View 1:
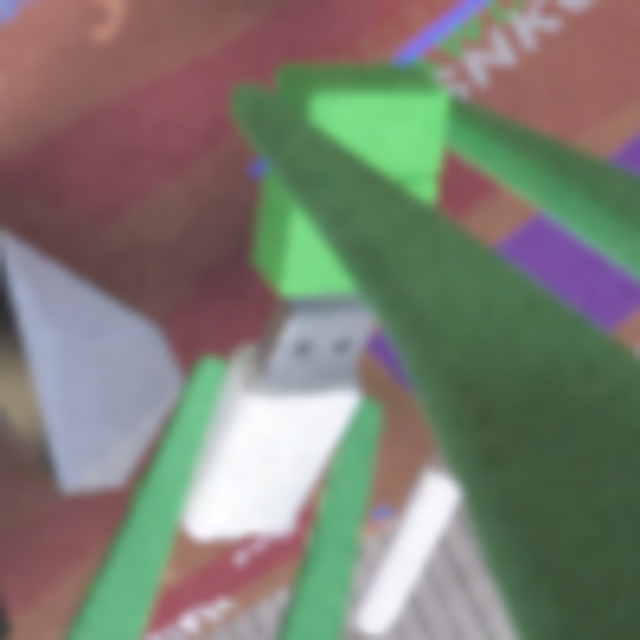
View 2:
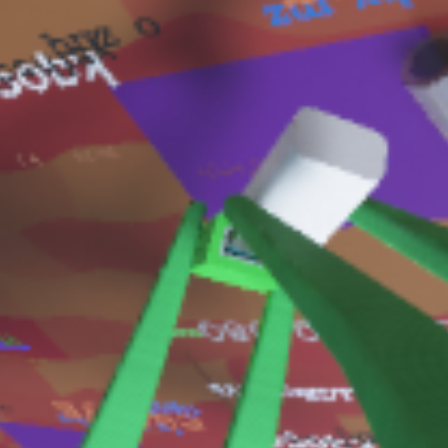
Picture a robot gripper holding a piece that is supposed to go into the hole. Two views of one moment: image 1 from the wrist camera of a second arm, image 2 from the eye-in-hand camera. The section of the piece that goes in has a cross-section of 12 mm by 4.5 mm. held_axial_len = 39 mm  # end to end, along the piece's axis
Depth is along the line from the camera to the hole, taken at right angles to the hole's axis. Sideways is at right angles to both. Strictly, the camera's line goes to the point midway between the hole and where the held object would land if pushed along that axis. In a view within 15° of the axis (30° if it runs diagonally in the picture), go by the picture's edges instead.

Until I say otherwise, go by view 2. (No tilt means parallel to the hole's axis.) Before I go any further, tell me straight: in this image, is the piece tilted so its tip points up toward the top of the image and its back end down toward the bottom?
No

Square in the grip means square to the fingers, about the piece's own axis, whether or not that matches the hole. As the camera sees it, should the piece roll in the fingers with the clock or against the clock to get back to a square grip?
against the clock

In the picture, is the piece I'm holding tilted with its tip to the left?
Yes

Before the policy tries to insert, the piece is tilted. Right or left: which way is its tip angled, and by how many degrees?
Left, 9 degrees
